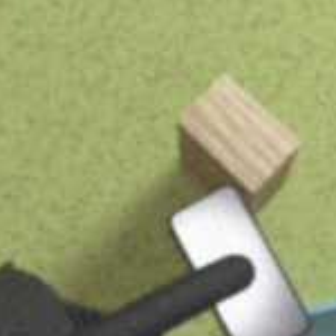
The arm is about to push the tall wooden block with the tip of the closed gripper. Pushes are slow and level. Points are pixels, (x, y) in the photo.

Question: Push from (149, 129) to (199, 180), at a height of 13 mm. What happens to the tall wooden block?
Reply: It slides, and turns counterclockwise by about 25° (seen from above).
